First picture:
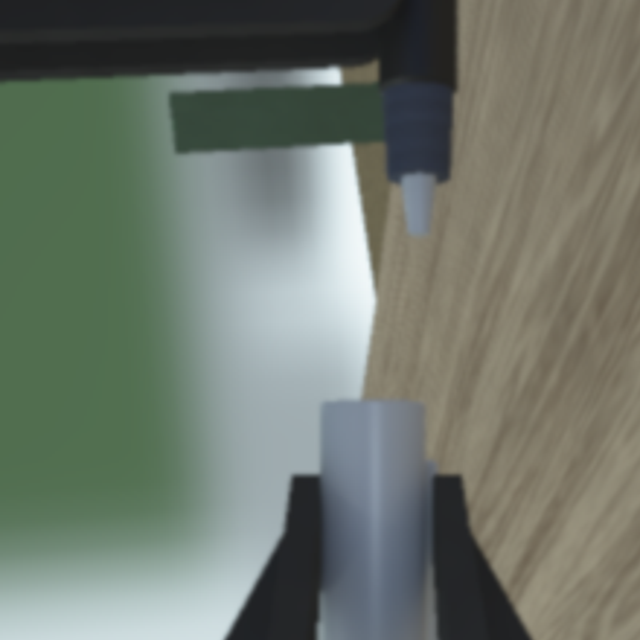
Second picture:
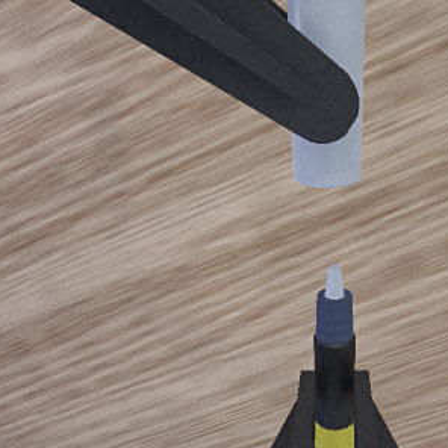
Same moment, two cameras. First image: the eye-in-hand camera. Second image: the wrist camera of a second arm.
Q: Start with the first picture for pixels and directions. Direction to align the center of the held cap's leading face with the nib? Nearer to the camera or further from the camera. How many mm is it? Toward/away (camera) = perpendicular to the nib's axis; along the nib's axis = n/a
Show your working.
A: The first picture: leading end at [373, 403], nib at [419, 234]
The second picture: leading end at [327, 178], nib at [334, 266]
Let g be the gap along the axis, d the offset away from the first picture's camera, and s the offset to the right in the first picture
s ≈ -5.8 mm
In the first picture it looks 20.2 mm out along the axis: 0.98 g + 0.2 d = 20.2
In the second picture it looks -1.4 mm across the axis (right is positive): 1.0 d - 0.07 s = -1.4
Solving: g = 21.0 mm, d = -1.8 mm
Answer: 1.8 mm further
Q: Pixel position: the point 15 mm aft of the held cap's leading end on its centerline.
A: [373, 525]
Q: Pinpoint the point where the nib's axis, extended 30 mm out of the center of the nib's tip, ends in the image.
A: [420, 476]
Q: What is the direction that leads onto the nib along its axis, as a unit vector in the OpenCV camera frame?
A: [-0.01, -1.00, -0.02]
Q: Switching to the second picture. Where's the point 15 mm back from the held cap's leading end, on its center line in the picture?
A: [326, 94]
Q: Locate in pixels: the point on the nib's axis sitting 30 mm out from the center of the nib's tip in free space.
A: [334, 122]
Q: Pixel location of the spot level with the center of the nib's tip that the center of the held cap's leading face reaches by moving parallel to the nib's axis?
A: [328, 278]
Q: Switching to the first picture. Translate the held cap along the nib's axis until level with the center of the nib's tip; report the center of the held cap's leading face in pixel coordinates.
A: [372, 231]
